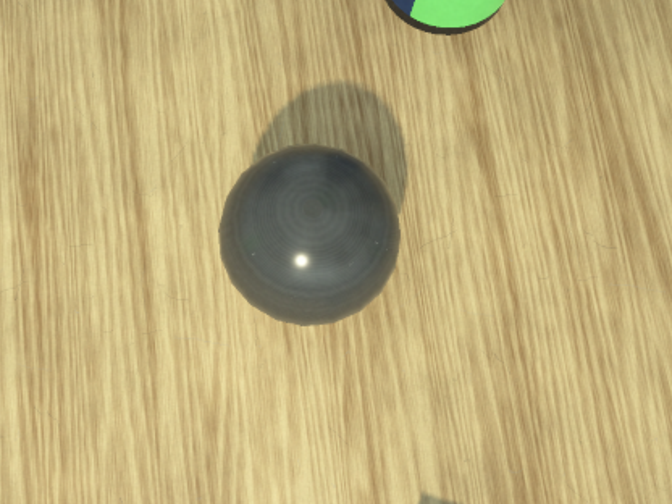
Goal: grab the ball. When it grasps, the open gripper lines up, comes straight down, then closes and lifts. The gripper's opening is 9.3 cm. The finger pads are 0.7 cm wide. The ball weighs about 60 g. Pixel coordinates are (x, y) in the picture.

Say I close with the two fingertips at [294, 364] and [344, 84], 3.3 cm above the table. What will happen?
It's held firmly, and lifts cleanly.
